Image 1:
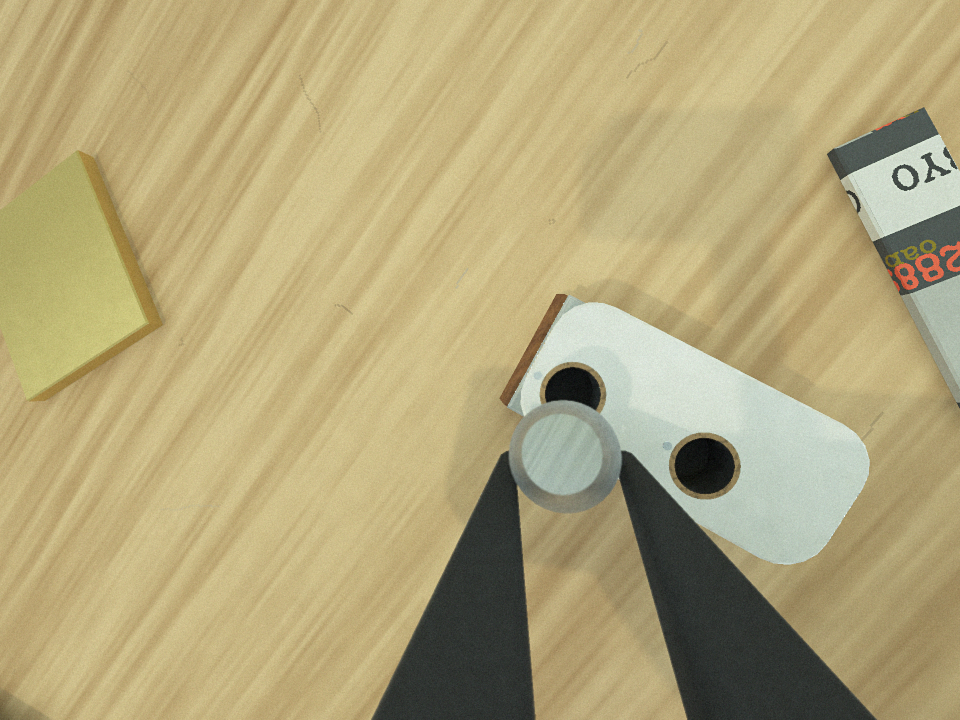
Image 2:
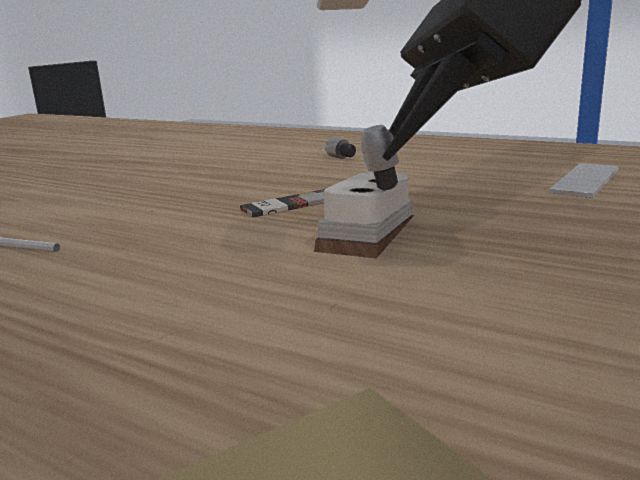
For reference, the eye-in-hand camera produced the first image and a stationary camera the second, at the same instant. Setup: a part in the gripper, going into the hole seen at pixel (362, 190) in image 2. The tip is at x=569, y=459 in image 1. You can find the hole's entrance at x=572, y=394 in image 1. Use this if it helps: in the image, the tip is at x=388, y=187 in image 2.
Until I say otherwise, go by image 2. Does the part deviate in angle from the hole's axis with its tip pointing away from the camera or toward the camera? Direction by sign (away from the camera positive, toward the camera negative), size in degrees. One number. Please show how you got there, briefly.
If it were straight, the part would be seen about 80° from end-on
It's seen about 70° from end-on
Its back end leans 80 - 70 = 10° toward the camera, so its tip points away from the camera
Final answer: 10
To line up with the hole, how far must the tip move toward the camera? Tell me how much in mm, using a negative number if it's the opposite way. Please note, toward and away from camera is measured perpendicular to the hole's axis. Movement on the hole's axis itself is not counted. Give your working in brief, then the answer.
Tip at x=388, y=187, hole at x=362, y=190
Gap along the axis ≈ 1.4 mm
Pushed straight in, it lands at x=388, y=189
Its miss has a component of 0.6 px away from the camera
Scale that way ≈ 0.32 px/mm
Offset = 0.6 / 0.32 = 1.9 mm
Final answer: 1.9
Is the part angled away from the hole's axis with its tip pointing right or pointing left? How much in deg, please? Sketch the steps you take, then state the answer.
Tip at x=388, y=187
30 mm back along its center line: x=376, y=138
If it were straight, that would be at x=389, y=135
The difference has a component of 12.9 px left
At about 1.78 px/mm, that's 12.9 / 1.78 = 7.2 mm
Its back end leans asin(7.2 / 30) = 14° that way, so its tip points right
Final answer: Right, 14°
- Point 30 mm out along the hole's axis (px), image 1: x=589, y=412
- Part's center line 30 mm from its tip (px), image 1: x=563, y=454
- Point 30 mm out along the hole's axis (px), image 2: x=362, y=138
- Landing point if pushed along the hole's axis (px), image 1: x=569, y=458
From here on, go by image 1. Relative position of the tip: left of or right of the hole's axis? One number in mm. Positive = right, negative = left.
-0.7
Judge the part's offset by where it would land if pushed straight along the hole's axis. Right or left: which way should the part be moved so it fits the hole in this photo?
right
